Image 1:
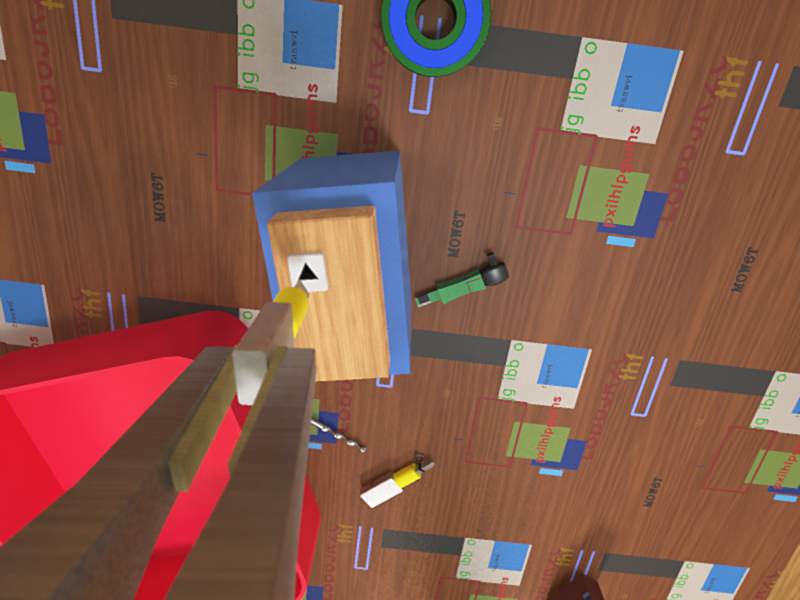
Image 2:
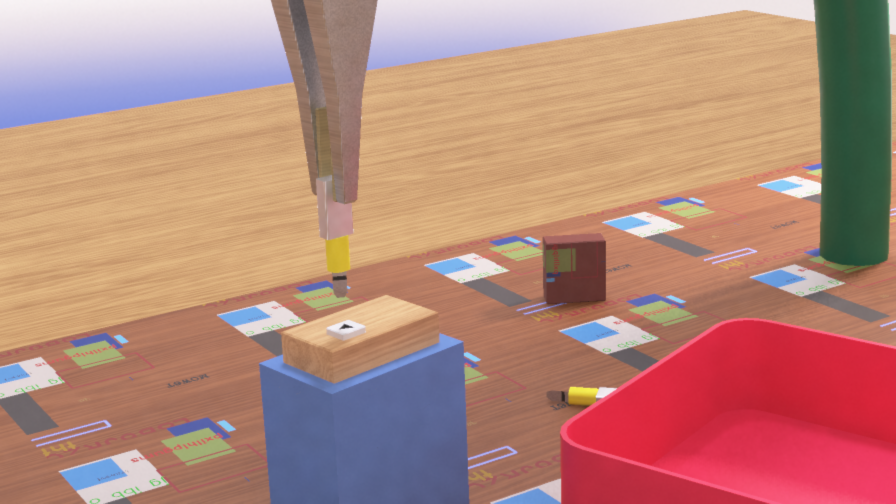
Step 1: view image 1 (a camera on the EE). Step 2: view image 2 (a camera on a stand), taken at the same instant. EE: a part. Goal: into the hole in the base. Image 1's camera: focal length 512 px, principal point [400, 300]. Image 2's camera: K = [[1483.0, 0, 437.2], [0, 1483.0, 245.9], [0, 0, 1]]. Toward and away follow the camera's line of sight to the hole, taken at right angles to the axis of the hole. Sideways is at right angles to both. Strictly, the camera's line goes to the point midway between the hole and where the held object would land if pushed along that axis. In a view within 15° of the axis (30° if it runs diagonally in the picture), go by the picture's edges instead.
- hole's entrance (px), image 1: [307, 274]
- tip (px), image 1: [301, 286]
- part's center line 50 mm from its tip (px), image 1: [254, 373]
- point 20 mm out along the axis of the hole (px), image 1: [294, 298]
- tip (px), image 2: [340, 296]
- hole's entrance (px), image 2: [345, 326]
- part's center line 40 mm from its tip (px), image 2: [334, 205]
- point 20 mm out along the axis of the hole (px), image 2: [343, 282]
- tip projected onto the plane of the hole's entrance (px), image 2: [342, 327]
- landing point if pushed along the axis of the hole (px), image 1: [309, 270]
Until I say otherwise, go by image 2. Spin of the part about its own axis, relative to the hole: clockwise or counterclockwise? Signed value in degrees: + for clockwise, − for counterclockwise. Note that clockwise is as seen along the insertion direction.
5
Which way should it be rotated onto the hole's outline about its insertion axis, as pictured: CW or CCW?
CCW
